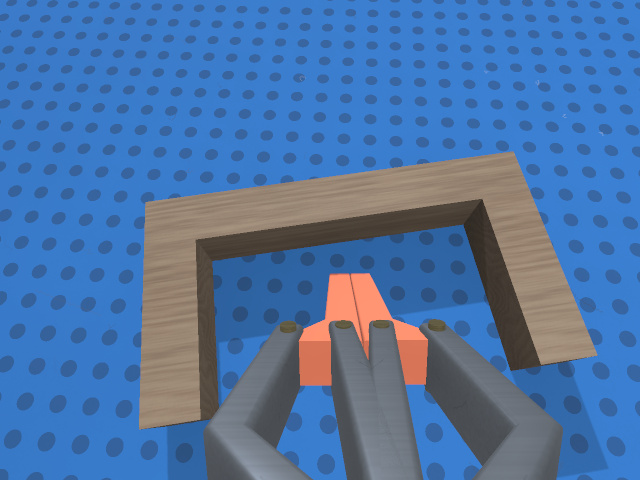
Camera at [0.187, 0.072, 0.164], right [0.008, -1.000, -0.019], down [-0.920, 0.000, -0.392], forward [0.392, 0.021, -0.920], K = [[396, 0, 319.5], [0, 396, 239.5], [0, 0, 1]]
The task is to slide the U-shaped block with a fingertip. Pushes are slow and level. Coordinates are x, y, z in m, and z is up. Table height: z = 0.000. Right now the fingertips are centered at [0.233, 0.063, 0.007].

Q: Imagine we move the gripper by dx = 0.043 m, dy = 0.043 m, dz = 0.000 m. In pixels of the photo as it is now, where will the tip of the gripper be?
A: [253, 196]

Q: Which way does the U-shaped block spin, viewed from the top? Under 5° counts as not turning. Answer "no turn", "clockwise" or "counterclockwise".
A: clockwise
